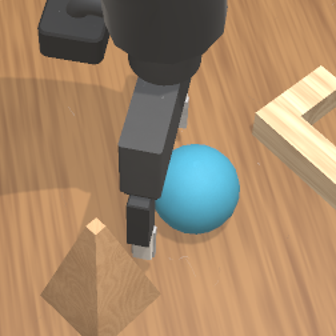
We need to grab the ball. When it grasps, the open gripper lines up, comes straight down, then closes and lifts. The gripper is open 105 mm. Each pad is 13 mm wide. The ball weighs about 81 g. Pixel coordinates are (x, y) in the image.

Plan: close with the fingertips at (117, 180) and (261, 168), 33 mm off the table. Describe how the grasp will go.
It's held firmly, and lifts cleanly.
